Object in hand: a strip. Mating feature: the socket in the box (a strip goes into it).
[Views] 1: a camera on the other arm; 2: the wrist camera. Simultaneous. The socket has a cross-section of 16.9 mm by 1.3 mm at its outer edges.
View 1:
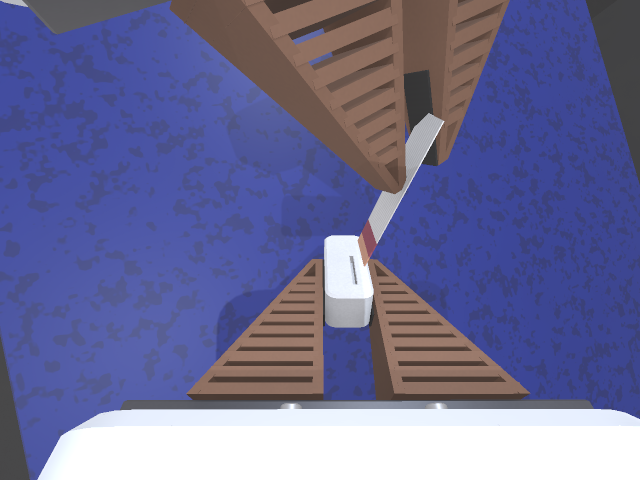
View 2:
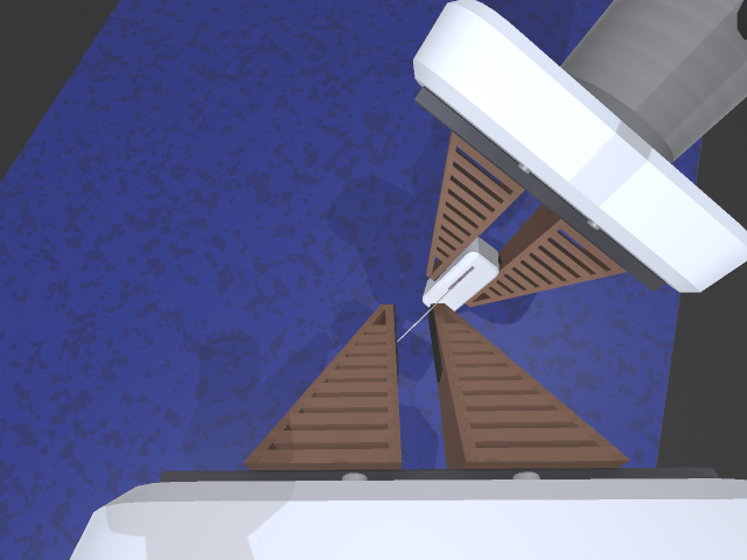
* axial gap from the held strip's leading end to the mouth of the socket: 7.5 mm
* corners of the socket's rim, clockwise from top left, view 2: (447, 288), (472, 266), (474, 268), (449, 290)
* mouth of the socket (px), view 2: (460, 278)
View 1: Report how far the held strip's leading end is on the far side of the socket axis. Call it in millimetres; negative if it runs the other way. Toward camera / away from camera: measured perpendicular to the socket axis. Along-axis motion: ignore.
0.4
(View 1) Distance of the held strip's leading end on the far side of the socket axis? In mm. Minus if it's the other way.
0.4
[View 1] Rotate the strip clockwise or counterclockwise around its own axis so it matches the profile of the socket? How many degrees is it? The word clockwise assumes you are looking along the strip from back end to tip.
2 degrees clockwise
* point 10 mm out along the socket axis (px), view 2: (458, 291)
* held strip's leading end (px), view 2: (455, 285)
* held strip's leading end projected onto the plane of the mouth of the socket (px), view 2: (456, 276)
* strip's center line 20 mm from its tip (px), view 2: (436, 302)
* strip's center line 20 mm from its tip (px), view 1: (385, 205)
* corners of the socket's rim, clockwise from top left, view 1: (349, 255), (352, 255), (357, 283), (353, 283)
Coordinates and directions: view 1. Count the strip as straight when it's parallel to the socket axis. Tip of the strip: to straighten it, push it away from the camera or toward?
Away
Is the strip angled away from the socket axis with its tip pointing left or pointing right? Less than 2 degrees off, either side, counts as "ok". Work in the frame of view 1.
left
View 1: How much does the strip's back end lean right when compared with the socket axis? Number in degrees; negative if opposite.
19
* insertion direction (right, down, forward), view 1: [0.00, 0.82, 0.57]
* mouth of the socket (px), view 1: (353, 268)
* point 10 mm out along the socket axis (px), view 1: (355, 247)
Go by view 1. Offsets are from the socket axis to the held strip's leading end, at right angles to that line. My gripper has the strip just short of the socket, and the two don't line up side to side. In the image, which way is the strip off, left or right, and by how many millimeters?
Right, 2.3 mm
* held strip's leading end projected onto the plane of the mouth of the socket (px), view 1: (359, 268)
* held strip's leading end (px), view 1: (361, 252)
